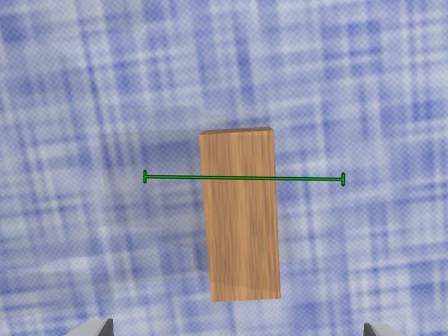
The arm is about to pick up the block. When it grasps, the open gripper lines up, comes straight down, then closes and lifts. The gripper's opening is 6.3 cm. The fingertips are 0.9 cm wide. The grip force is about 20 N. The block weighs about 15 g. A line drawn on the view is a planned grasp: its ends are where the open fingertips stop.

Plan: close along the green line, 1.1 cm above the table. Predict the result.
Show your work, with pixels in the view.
Open fingertips: (144, 176) and (343, 179)
Way in: clear.
The fingers overlap it by 1.0 cm from their tips.
Width at the pads: 2.1 cm
Once gripped, the pads press on it head-on.
Weight: about 15 g
Center of mass: (241, 211), 1.1 cm horizontally from the middle of where it's gripped
The pads can hold that.
Answer: It's held firmly, and lifts cleanly.
